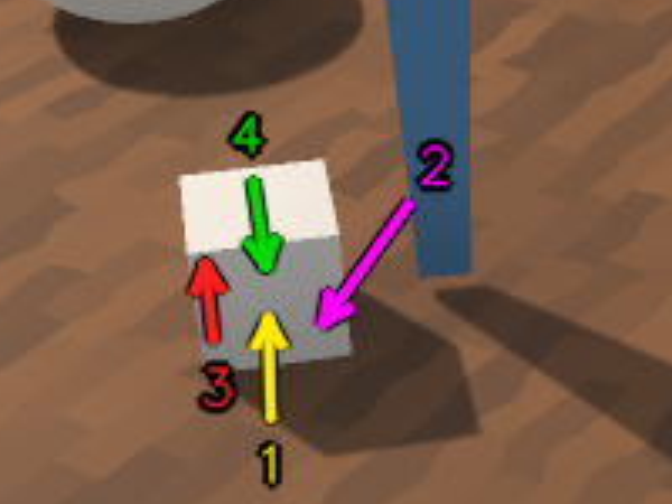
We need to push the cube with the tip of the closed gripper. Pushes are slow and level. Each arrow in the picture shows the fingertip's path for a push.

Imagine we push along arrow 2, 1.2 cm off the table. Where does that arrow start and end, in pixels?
From (408, 204) to (323, 322)

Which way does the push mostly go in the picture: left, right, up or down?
down

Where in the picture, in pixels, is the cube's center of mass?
(265, 265)

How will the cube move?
It slides, and turns clockwise by about 25° (seen from above).
